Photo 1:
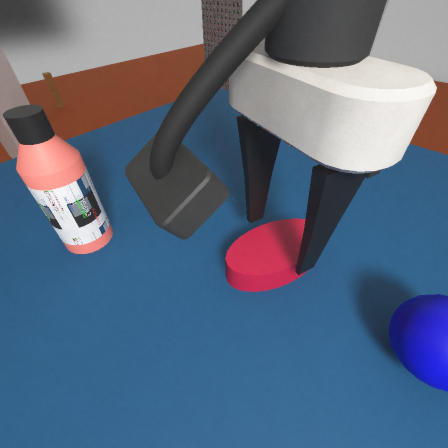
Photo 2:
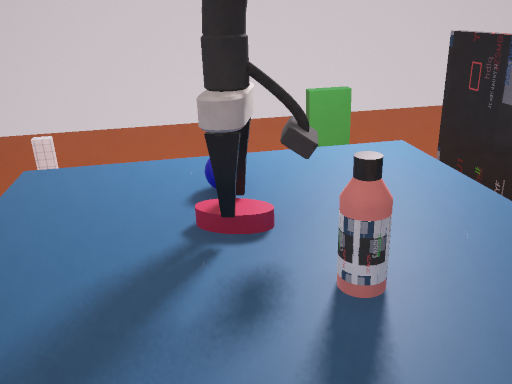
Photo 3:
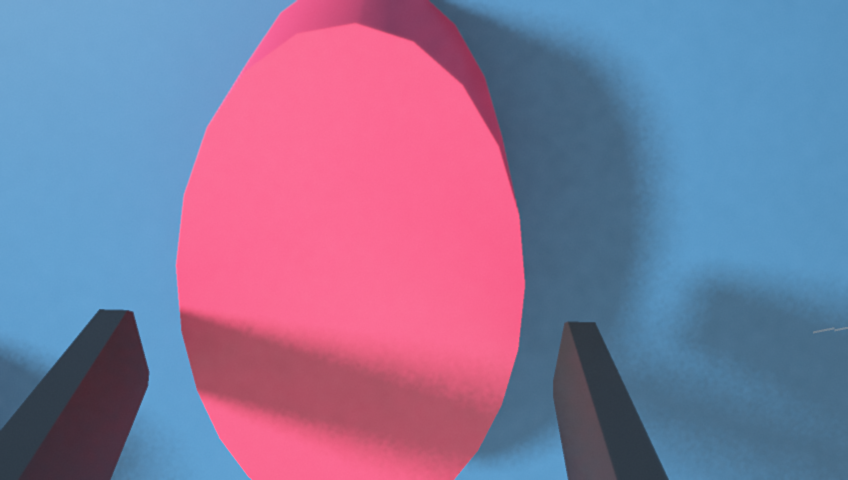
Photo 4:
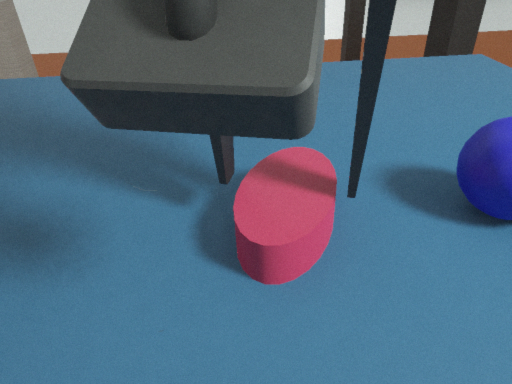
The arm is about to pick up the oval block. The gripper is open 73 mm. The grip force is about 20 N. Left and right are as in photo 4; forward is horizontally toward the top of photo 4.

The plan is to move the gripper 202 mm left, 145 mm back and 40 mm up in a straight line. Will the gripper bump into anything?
Yes
